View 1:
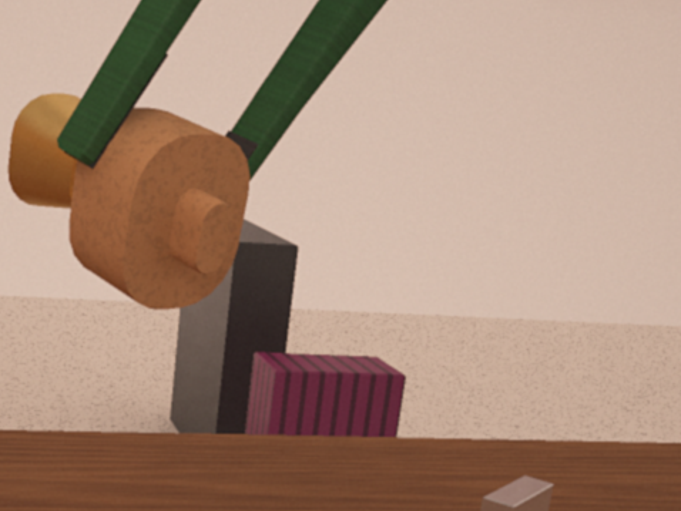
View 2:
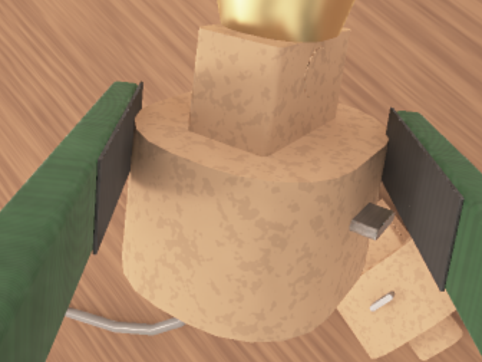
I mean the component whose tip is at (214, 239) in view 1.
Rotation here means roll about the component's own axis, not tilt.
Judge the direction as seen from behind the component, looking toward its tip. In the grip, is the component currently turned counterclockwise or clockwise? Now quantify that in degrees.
32° clockwise
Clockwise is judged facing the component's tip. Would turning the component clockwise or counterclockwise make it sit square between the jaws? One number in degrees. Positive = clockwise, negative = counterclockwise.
32
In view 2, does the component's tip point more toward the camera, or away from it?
Away
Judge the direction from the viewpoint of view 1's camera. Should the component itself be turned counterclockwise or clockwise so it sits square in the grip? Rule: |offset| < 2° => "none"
Clockwise
